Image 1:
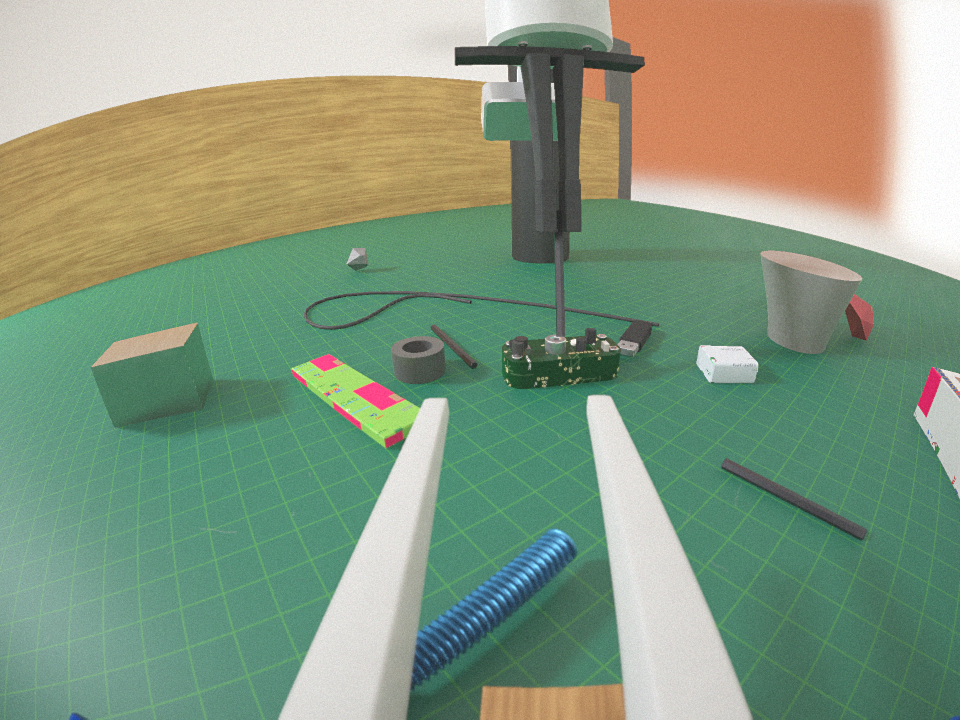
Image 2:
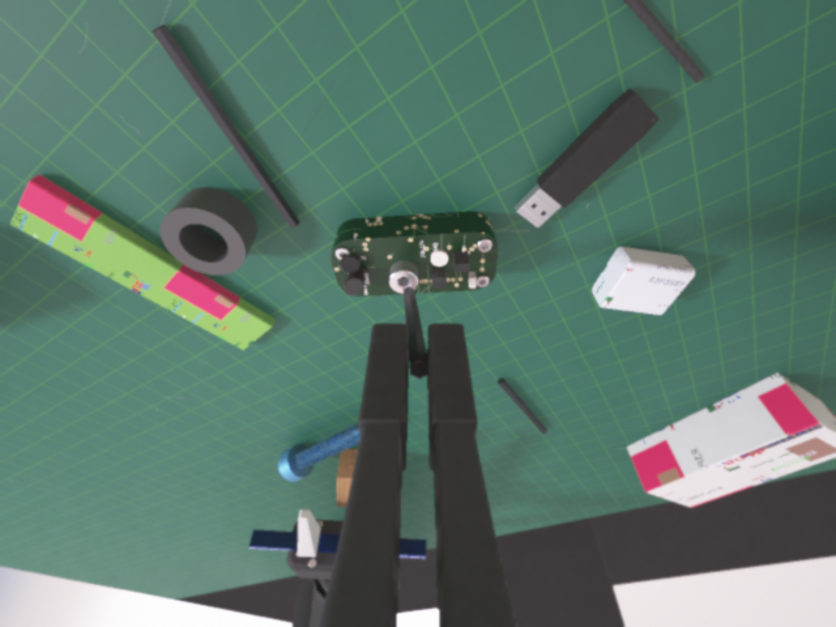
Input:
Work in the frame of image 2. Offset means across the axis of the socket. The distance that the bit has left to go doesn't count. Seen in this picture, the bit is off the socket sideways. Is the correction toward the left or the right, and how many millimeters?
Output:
Toward the left, 2 mm
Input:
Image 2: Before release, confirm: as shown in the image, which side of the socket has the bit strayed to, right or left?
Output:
Right
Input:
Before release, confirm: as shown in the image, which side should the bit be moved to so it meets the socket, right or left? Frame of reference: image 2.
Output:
Left
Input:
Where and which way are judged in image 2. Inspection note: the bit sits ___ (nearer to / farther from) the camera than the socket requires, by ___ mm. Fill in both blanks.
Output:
Farther from, 3 mm
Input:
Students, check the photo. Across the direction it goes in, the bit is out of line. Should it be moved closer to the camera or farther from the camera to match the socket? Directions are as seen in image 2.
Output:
Closer
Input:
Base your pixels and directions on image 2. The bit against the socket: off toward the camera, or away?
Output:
away
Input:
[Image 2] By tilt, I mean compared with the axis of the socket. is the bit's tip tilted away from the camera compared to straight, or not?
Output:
yes
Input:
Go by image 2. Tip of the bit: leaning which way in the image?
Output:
Left
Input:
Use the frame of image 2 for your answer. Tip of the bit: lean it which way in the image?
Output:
Right
